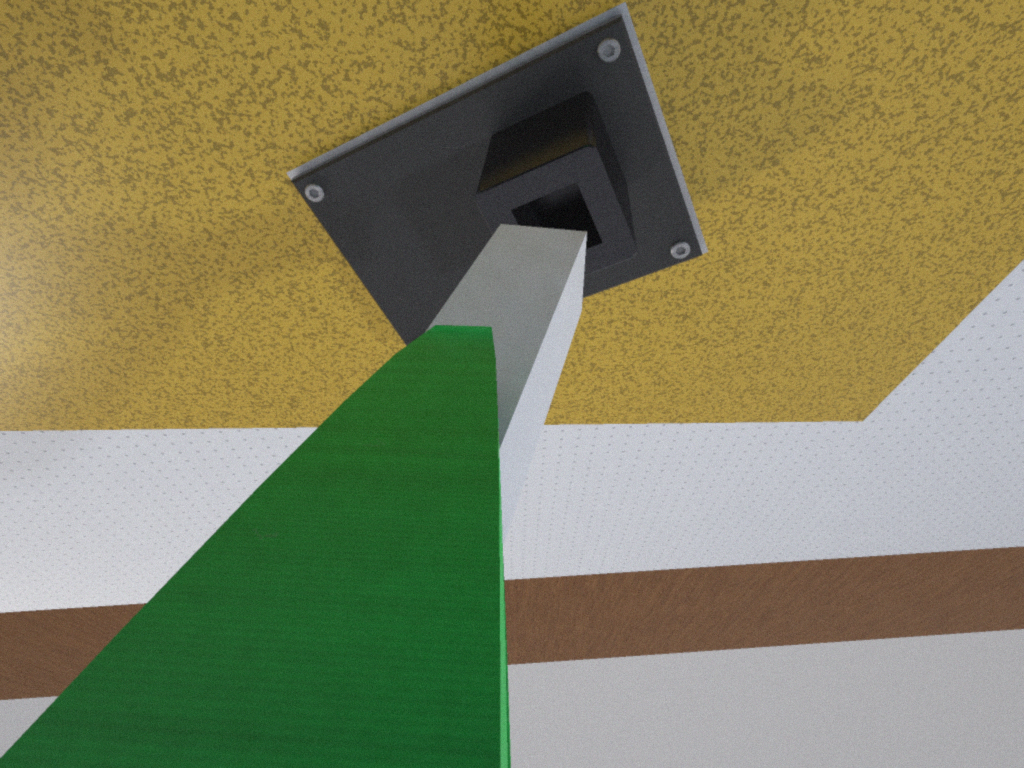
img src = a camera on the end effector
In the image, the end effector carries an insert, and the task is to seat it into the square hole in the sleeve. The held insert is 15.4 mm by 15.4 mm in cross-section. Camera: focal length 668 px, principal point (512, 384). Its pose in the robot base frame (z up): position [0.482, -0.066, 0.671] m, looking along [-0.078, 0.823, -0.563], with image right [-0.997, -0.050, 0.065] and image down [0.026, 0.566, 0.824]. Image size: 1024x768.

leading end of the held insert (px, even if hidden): (543, 266)
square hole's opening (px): (557, 226)
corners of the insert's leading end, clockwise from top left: (506, 227), (582, 234), (578, 303), (506, 295)
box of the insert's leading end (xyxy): [506, 227, 582, 303]
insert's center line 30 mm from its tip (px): (502, 349)
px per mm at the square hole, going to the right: 4.2
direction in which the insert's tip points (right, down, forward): [0.24, -0.55, 0.80]
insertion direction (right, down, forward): [0.07, -0.64, 0.77]
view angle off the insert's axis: 27 degrees
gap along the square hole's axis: 37 mm
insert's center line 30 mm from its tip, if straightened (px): (536, 367)
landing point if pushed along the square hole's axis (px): (548, 183)

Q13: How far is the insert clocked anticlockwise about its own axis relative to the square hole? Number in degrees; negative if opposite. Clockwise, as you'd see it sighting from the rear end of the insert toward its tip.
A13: -25

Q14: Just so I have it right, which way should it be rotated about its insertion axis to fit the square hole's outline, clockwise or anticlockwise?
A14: Anticlockwise

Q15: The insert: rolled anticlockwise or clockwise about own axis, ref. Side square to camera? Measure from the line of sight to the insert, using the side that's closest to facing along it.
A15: anticlockwise

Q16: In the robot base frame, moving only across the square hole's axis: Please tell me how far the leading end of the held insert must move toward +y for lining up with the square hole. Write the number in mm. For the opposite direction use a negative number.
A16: 10

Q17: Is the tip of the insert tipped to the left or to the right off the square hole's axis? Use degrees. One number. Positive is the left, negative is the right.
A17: -10

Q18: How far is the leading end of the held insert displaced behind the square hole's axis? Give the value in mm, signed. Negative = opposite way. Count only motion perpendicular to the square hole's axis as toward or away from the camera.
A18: -10

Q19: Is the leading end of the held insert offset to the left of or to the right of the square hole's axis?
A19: left

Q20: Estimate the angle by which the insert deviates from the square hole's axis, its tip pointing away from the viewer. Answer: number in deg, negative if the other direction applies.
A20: 5

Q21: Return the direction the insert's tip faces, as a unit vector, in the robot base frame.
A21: [-0.31, 0.33, -0.89]

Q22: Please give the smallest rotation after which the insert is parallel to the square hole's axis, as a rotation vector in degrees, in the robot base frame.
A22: [-5, -10, -2]
